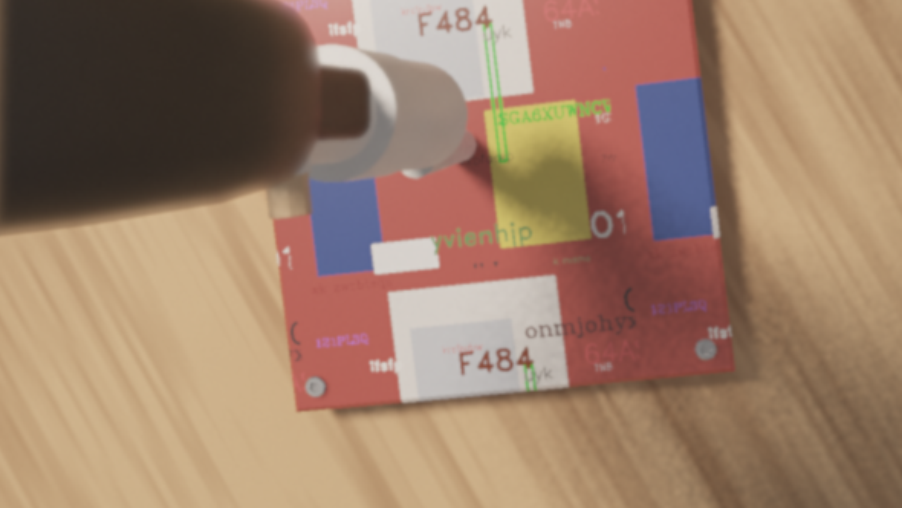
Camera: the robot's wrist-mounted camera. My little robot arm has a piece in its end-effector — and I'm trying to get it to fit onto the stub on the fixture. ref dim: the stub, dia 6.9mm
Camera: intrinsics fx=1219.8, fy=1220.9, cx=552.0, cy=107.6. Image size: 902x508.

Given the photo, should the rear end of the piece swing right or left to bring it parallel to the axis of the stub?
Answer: right
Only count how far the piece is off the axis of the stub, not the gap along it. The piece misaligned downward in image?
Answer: No
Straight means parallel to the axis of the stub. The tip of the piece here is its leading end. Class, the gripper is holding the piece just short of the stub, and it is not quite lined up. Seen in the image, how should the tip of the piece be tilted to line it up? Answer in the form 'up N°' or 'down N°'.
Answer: up 2.1°
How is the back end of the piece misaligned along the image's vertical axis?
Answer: Tilted up
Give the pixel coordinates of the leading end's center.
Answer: (416, 115)
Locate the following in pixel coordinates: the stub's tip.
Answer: (415, 158)
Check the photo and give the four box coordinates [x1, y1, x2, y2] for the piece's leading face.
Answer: [366, 61, 468, 168]
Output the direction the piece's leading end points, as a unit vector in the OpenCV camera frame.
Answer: [0.21, 0.01, 0.98]
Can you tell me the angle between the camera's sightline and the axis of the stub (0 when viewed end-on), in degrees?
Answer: 13.0
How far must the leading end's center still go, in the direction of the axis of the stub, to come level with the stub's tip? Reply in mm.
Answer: Can't tell exactly when looking along the axis: roughly 3 to 26 mm. A look from the side would settle it.
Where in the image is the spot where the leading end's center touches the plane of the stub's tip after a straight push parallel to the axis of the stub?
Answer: (425, 113)
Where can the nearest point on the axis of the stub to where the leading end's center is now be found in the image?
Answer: (406, 161)
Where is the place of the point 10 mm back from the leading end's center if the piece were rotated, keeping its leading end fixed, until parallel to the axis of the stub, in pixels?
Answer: (403, 117)
